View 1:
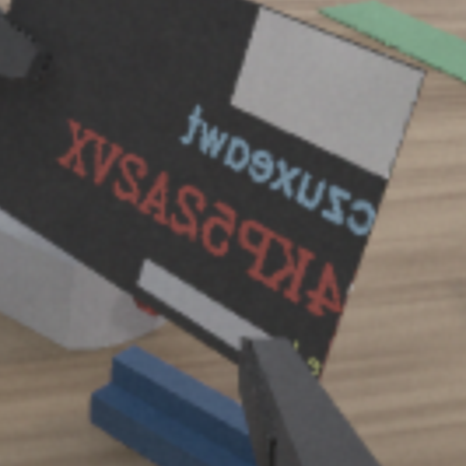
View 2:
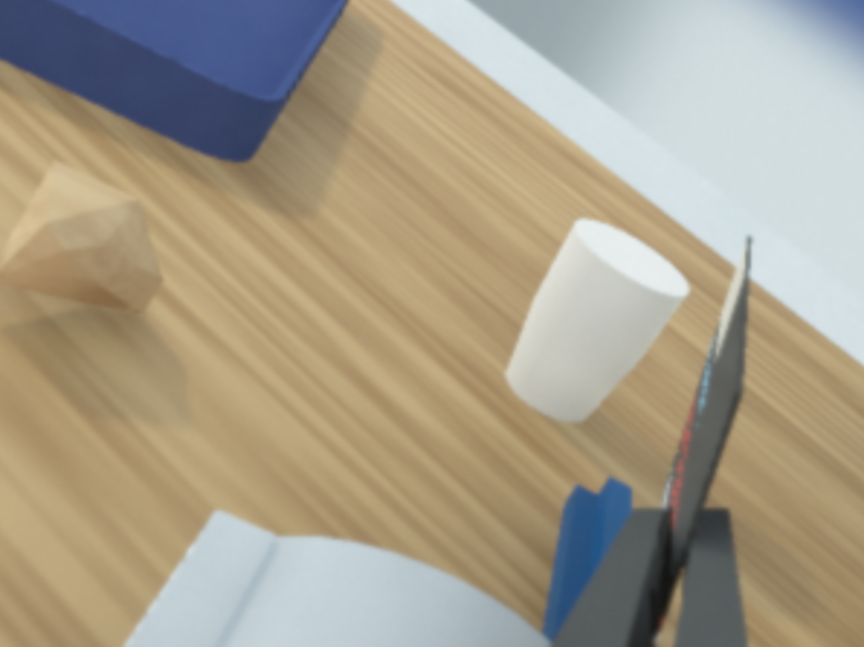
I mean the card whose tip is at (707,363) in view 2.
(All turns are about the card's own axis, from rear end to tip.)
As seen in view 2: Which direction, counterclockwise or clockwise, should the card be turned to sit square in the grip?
counterclockwise
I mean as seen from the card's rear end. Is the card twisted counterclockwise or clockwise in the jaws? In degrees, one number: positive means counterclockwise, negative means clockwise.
-18
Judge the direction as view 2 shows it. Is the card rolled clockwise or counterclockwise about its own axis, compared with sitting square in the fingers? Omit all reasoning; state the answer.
clockwise
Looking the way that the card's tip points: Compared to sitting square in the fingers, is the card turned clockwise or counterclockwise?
clockwise
